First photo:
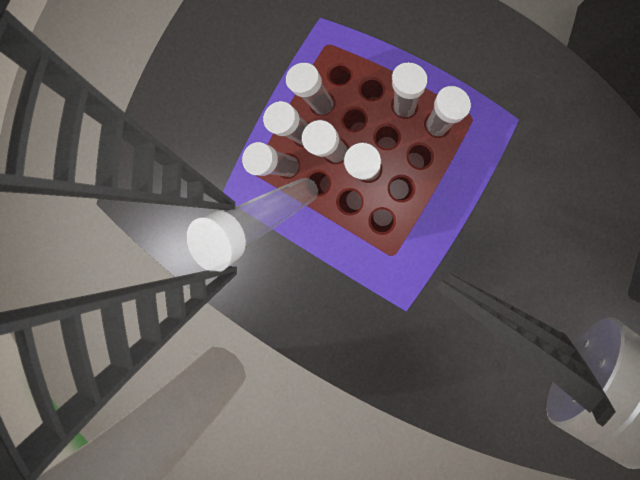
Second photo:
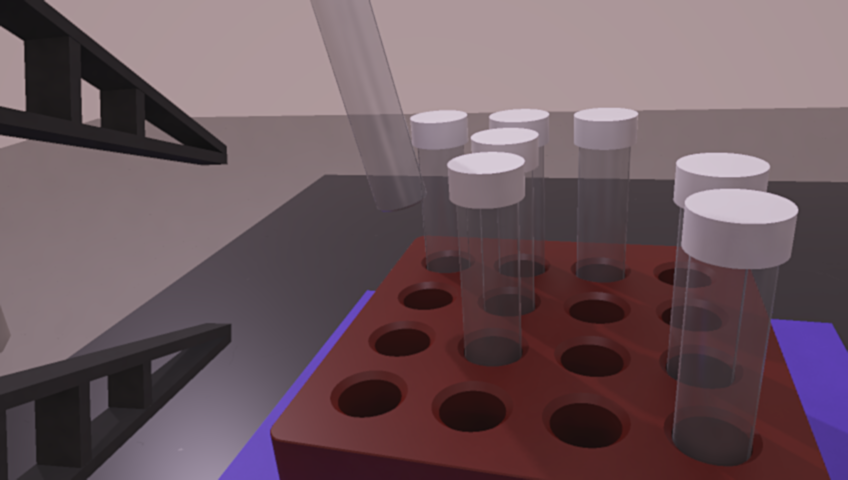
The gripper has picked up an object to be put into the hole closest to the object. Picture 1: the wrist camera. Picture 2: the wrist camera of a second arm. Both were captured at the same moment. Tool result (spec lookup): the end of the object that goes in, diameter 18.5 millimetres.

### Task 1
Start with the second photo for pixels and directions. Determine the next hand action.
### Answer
Swing the object's tail end 11° right and 2° to the near side, pivoting on its tip. Move the object 6.3 mm right and 1.7 mm to the far side. Then slide it straight in.
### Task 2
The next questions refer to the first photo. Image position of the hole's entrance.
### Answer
(317, 183)
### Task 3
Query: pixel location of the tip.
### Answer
(306, 190)
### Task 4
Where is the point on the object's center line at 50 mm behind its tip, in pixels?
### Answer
(275, 206)
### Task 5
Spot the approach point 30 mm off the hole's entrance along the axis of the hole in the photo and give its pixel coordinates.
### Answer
(308, 181)
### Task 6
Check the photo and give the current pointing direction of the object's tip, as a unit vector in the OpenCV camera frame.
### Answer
[0.29, -0.33, 0.90]
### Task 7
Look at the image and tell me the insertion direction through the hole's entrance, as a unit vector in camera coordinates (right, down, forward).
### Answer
[0.22, -0.15, 0.96]
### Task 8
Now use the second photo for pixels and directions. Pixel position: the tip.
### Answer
(402, 202)
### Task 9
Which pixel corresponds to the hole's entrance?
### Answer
(427, 295)
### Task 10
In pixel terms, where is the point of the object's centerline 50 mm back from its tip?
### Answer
(359, 63)
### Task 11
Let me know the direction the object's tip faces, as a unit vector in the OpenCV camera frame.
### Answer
[0.27, 0.90, 0.34]
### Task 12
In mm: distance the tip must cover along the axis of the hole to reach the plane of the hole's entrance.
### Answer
38.7 mm
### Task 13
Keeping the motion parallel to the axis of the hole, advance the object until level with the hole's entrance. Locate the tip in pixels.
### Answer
(411, 298)
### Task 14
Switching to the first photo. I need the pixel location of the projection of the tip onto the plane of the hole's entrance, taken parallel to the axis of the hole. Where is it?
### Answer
(318, 190)
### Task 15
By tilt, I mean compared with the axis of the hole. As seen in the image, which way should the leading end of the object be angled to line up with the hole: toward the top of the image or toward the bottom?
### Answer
bottom
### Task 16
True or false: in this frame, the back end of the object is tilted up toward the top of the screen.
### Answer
False
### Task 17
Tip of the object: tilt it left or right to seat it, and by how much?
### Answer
Left by 4°
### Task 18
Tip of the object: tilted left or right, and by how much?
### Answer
Right by 4°
